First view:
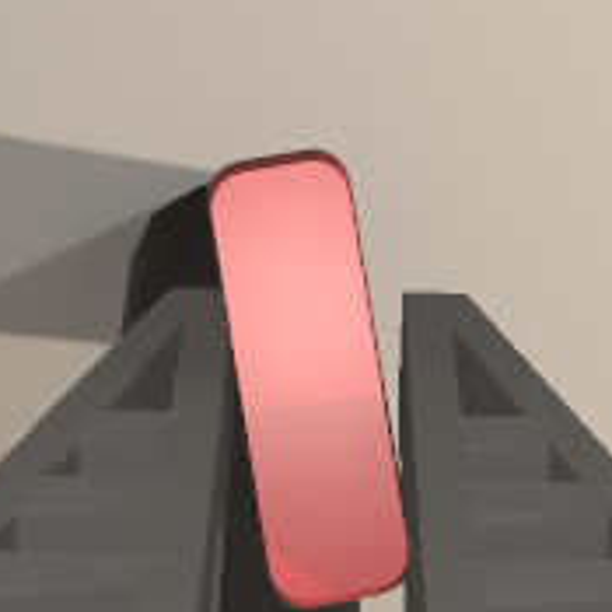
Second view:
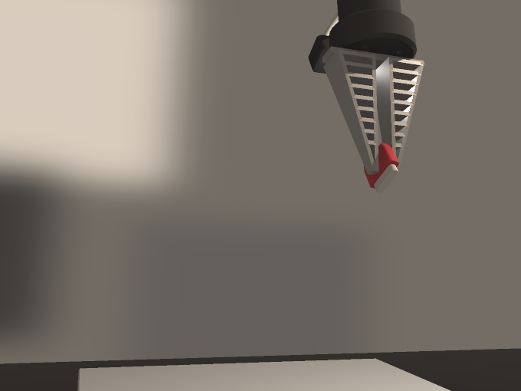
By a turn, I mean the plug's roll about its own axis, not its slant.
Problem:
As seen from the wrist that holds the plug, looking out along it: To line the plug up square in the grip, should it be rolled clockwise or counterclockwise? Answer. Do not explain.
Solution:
clockwise
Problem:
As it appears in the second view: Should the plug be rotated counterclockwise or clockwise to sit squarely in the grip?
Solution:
counterclockwise
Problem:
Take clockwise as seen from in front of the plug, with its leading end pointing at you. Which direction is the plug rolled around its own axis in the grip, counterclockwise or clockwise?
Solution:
clockwise
